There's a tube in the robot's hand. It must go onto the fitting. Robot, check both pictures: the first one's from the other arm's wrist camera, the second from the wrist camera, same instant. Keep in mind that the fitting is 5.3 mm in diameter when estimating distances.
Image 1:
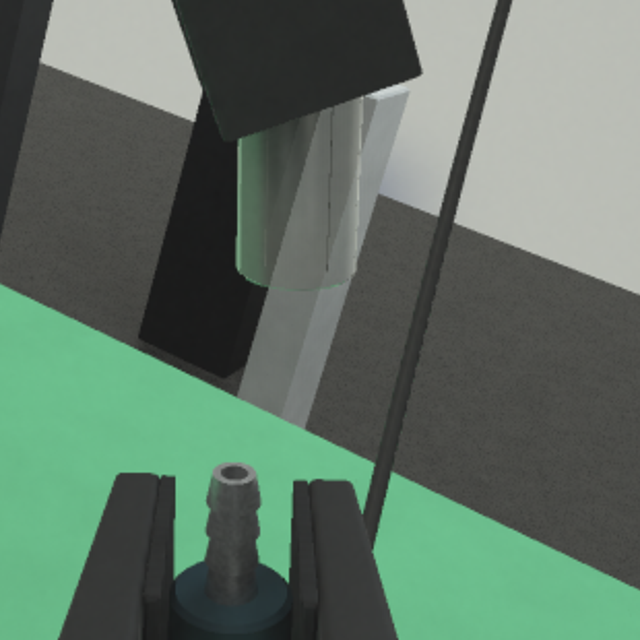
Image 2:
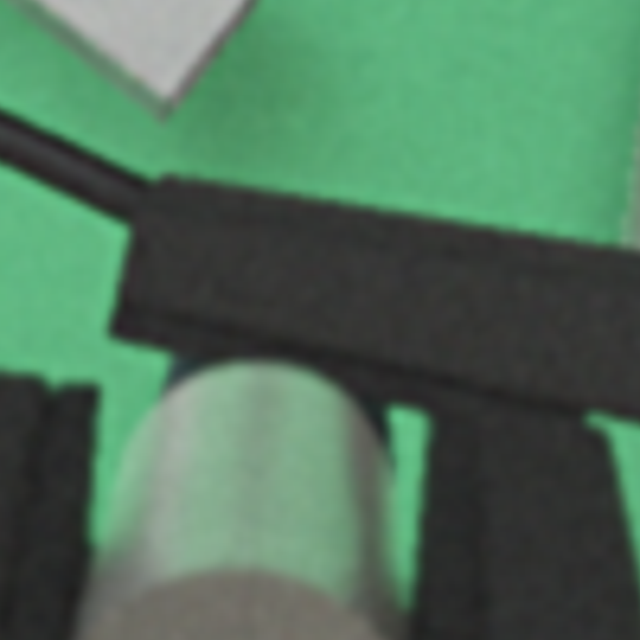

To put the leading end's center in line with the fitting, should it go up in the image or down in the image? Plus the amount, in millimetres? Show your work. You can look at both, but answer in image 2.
Leading end at (255, 505), fitting at (262, 541)
Gap along the axis ≈ 20.2 mm
Pushed straight on, it lands at (265, 419)
Its miss has a component of 121.1 px up in the image
Scale that way ≈ 23.65 px/mm
Offset = 121.1 / 23.65 = 5.1 mm
So: Down, 5.1 mm
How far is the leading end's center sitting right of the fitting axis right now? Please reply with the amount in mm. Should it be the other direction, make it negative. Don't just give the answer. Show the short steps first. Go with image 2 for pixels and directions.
Leading end at (255, 505), fitting at (262, 541)
Gap along the axis ≈ 20.2 mm
Pushed straight on, it lands at (265, 419)
Its miss has a component of 3.2 px right
Scale that way ≈ 23.15 px/mm
Offset = 3.2 / 23.15 = 0.1 mm
So: +0.1
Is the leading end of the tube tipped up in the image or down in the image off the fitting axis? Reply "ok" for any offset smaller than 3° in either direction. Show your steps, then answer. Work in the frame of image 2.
Leading end at (255, 505)
20 mm back along its center line: (245, 627)
If it were straight, that would be at (243, 617)
The difference has a component of 10.3 px down in the image
At about 31.16 px/mm, that's 10.3 / 31.16 = 0.3 mm
Its back end leans asin(0.3 / 20) = 1° that way, so its leading end points up in the image
So: ok
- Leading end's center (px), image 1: (296, 269)
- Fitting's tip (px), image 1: (234, 473)
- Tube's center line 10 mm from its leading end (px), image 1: (298, 163)
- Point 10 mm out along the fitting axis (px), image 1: (237, 376)
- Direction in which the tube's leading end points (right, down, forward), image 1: [0.00, 0.96, 0.28]
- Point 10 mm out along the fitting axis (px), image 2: (257, 588)
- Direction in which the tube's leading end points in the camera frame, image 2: [0.02, 0.08, 1.00]
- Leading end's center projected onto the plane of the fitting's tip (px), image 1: (287, 469)
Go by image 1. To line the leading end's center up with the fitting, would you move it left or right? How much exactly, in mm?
Left, 5.0 mm
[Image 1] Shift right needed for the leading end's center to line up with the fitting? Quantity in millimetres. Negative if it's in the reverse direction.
-5.0
